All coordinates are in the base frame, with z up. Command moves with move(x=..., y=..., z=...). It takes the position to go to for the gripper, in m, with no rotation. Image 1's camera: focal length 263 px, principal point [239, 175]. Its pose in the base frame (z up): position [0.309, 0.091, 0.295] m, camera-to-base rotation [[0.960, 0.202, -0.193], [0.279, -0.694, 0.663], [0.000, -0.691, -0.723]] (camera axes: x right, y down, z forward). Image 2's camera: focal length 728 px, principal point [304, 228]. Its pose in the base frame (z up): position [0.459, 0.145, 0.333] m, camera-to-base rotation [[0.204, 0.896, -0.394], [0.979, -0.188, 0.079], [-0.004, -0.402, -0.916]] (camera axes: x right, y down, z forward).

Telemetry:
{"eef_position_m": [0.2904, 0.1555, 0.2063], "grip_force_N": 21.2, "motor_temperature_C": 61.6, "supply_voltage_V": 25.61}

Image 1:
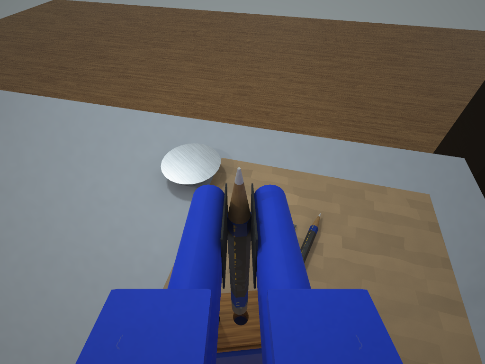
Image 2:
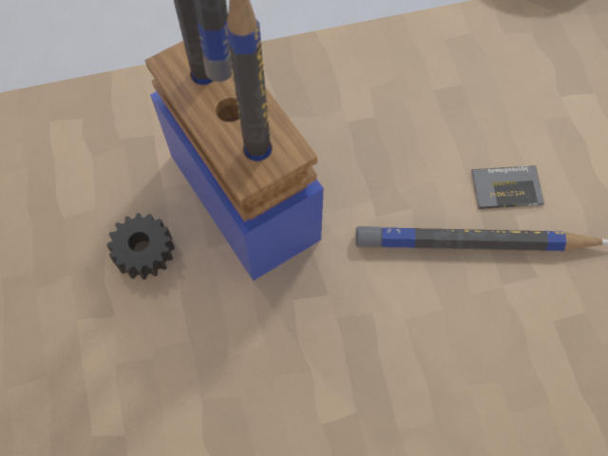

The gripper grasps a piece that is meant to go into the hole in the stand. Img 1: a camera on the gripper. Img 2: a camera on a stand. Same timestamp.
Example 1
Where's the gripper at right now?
[0.2904, 0.1555, 0.2063]
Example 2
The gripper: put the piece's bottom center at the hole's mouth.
move(x=0.2910, y=0.1568, z=0.1810)
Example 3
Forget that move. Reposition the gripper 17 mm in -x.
move(x=0.2734, y=0.1555, z=0.2063)
